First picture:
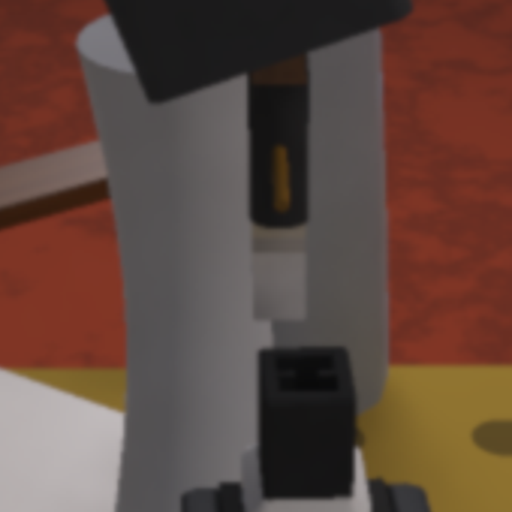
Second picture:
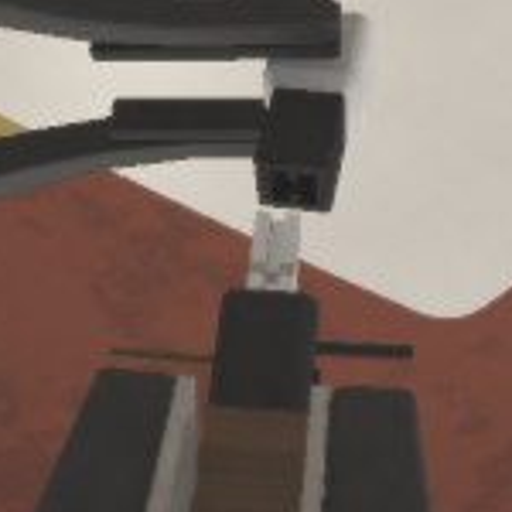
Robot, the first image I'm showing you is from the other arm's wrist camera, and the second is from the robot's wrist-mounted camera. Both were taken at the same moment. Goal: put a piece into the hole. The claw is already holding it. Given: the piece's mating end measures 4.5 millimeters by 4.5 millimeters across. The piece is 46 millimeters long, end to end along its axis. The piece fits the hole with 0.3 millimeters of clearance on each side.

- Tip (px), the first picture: [278, 307]
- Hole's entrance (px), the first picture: [306, 372]
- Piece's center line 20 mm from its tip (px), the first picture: [277, 92]
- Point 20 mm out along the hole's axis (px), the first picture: [309, 177]
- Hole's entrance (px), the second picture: [292, 188]
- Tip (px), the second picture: [278, 224]
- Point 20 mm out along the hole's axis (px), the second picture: [253, 344]
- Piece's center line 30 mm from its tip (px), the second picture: [250, 491]
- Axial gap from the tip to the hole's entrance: 6.9 mm
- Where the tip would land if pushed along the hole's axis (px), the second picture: [291, 173]
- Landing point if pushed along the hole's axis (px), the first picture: [277, 372]
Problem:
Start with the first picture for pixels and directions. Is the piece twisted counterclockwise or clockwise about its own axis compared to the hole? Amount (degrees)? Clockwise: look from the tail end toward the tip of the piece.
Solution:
Clockwise, 3°
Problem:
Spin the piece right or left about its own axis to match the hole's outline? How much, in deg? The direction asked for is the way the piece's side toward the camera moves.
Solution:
Right, 3°
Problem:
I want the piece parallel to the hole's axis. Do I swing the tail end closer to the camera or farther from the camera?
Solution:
Closer
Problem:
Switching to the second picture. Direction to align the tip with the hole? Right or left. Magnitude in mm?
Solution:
Right, 0.5 mm
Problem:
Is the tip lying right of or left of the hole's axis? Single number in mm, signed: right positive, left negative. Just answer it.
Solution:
-0.5
